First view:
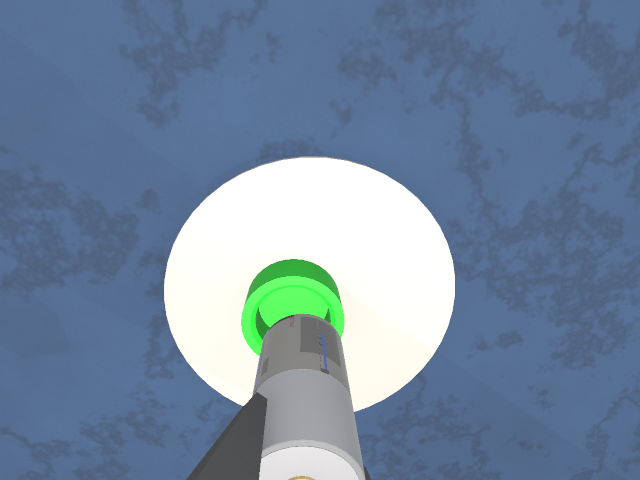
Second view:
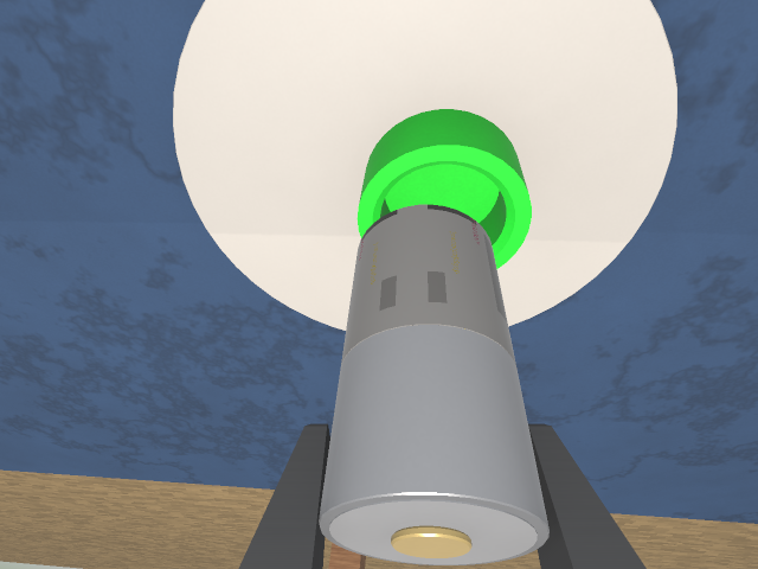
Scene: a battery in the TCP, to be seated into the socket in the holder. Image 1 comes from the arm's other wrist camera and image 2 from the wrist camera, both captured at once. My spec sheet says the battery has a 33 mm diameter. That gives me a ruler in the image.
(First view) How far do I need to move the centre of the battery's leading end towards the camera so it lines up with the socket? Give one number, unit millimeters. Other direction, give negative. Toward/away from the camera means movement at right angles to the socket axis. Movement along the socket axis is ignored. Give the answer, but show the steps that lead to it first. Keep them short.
The first view: tip at [302, 348], socket at [293, 323]
The second view: tip at [424, 260], socket at [442, 225]
Let g be the gap along the axis, d the offset away from the first view's camera, and s the offset to the right in the first view
s ≈ 3.8 mm
In the first view it looks 10.1 mm out along the axis: 0.52 g + 0.85 d - 0.02 s = 10.1
In the second view it looks 8.2 mm out along the axis: 0.6 g - 0.68 d + 0.42 s = 8.2
Solving: g = 14.5 mm, d = 3.1 mm
So: 3.1
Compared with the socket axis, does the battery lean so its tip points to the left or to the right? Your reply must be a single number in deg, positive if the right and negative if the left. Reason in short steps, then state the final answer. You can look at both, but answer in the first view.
Tip at [302, 348]
50 mm back along its center line: [301, 454]
If it were straight, that would be at [304, 456]
The difference has a component of 3.1 px to the left
At about 3.58 px/mm, that's 3.1 / 3.58 = 0.9 mm
Its rear end leans asin(0.9 / 50) = 1° that way, so its tip points to the right
So: 1
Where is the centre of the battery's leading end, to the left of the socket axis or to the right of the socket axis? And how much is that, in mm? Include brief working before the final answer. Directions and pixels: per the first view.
Tip at [302, 348], socket at [293, 323]
Gap along the axis ≈ 14.6 mm
Pushed straight in, it lands at [301, 329]
Its miss has a component of 8.4 px to the right
Scale that way ≈ 2.24 px/mm
Offset = 8.4 / 2.24 = 3.8 mm
So: 3.8 mm right
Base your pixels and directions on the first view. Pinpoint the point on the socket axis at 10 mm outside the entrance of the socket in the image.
[293, 336]
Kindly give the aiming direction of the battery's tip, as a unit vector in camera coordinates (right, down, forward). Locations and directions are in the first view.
[-0.04, -0.31, 0.95]
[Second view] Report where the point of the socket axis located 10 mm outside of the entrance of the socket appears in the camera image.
[443, 249]
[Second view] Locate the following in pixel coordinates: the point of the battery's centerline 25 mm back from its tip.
[426, 340]
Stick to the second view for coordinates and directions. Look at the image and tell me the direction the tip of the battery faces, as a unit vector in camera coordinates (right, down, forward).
[0.06, -0.70, 0.71]
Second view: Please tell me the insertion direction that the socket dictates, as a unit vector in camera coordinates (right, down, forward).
[0.08, -0.70, 0.71]
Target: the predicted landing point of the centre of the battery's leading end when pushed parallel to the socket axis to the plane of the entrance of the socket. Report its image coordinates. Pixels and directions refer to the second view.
[424, 224]
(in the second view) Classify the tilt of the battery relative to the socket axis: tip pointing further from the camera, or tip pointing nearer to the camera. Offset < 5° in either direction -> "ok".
ok
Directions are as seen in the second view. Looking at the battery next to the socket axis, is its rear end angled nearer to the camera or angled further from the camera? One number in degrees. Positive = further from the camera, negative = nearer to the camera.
0
